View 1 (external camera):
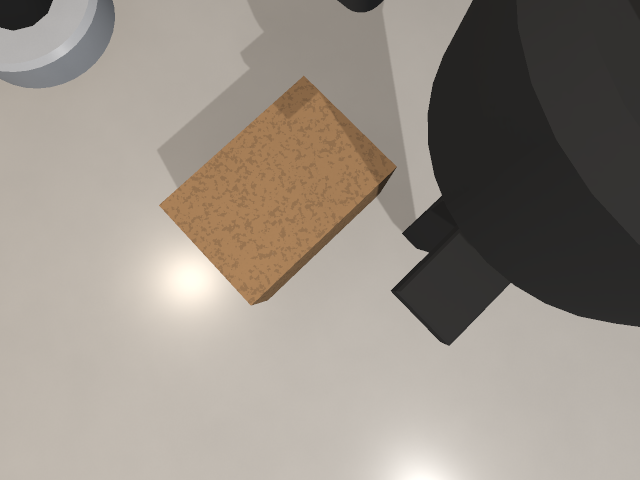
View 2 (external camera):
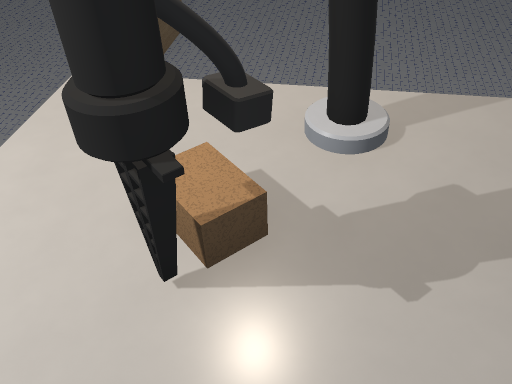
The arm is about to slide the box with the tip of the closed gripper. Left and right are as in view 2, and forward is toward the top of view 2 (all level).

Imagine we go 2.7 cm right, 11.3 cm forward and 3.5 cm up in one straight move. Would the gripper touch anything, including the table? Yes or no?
Yes
